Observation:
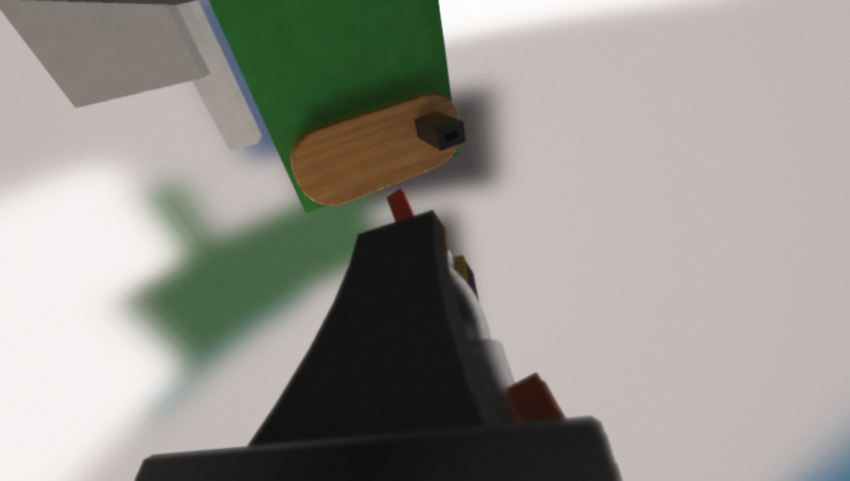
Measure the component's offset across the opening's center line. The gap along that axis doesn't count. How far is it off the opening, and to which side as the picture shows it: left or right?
27.7 mm to the left
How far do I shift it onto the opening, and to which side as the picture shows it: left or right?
27.7 mm to the right
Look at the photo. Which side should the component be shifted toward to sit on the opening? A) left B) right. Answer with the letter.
B
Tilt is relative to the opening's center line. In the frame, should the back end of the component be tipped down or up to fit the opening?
up
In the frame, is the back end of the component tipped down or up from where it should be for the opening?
down
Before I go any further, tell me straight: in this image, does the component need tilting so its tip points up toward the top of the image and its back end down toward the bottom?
No
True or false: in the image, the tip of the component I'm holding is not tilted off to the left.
True
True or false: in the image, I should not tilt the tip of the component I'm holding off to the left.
False
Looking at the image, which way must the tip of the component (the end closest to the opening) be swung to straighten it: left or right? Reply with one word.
left
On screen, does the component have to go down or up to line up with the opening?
Up
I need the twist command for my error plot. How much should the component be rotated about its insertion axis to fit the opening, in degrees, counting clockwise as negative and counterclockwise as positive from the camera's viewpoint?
-22°
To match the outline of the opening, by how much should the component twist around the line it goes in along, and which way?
Clockwise, 22°.
